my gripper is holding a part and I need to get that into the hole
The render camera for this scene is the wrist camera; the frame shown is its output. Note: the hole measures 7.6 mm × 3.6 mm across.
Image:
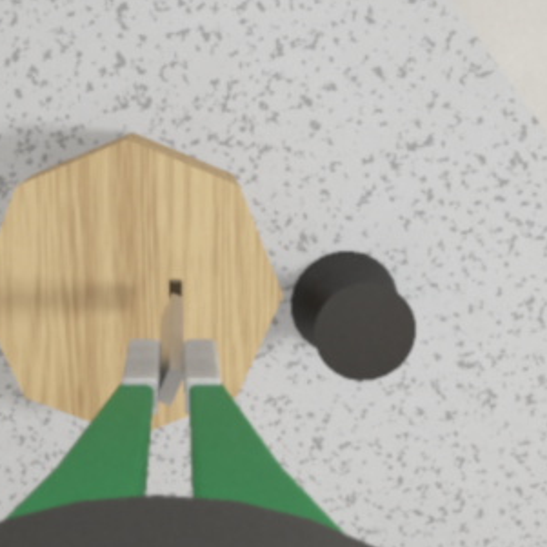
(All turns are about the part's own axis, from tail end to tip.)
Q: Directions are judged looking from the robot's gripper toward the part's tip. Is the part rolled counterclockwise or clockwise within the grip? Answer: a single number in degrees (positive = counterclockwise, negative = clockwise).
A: -22.8

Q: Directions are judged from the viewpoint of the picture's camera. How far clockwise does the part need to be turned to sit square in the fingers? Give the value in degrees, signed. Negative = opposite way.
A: -22.8

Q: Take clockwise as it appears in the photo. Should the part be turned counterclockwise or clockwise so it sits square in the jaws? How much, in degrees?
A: 22.8° counterclockwise
